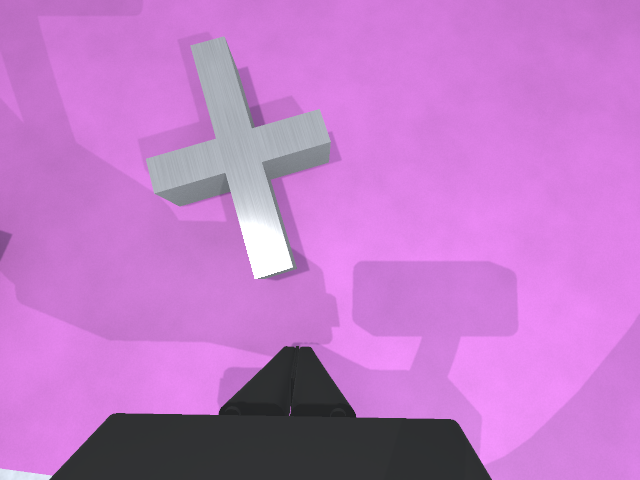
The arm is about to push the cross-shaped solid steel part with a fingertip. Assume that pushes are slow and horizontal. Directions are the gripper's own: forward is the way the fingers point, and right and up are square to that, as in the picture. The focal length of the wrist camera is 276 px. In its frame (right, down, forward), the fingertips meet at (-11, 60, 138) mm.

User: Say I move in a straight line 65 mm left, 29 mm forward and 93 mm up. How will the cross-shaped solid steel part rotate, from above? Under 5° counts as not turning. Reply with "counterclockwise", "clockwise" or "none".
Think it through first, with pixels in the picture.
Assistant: The push goes from (297, 359) to (184, 169).
In the picture, it goes mostly up.
The center of mass is at (245, 160).
The push's line passes left of the center of mass.
Pushing up, left of the center of mass, turns it clockwise.
Answer: clockwise

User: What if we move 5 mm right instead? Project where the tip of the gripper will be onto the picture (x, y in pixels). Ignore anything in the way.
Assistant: (307, 359)
